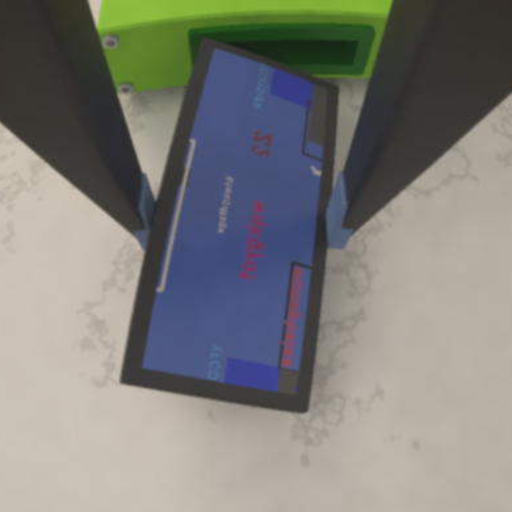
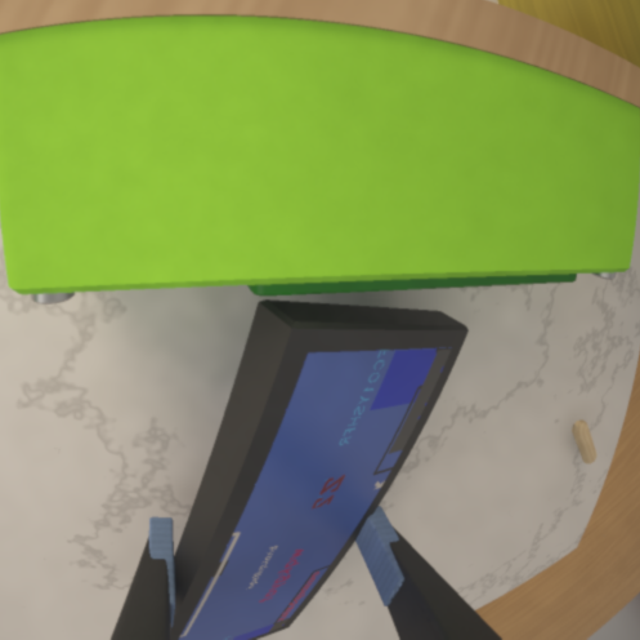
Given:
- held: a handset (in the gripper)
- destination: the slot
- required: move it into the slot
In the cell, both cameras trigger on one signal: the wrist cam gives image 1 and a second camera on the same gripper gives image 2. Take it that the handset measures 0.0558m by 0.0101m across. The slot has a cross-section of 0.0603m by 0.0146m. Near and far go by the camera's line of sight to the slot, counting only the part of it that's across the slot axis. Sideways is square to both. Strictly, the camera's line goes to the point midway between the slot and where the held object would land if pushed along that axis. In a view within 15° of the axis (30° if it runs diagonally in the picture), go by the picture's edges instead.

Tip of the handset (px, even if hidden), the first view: (269, 67)
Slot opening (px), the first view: (282, 52)
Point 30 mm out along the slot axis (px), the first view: (294, 104)
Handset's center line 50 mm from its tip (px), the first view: (251, 169)
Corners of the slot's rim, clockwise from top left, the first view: (205, 44), (358, 40), (352, 65), (207, 70)
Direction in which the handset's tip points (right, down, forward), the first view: [0.14, -0.98, 0.14]
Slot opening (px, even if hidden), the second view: (418, 268)
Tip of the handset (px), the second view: (386, 315)
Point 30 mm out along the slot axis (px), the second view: (396, 402)
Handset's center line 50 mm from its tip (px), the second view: (302, 501)
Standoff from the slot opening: 9 mm
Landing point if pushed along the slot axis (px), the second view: (391, 269)
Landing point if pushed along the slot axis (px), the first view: (266, 52)
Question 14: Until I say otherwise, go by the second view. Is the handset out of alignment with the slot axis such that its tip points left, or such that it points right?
Right
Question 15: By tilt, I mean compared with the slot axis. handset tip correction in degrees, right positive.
-13
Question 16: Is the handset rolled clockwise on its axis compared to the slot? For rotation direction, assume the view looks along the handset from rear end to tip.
Yes
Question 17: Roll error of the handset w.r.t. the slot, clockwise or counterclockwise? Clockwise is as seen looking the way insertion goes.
Clockwise
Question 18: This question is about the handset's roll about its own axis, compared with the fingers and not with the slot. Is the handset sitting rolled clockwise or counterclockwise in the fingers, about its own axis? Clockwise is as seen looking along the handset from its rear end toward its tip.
Clockwise
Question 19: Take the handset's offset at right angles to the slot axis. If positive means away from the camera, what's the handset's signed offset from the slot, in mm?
-4 mm
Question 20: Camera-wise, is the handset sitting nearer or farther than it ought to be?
nearer
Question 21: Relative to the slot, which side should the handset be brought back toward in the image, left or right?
Right
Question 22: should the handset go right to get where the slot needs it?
yes
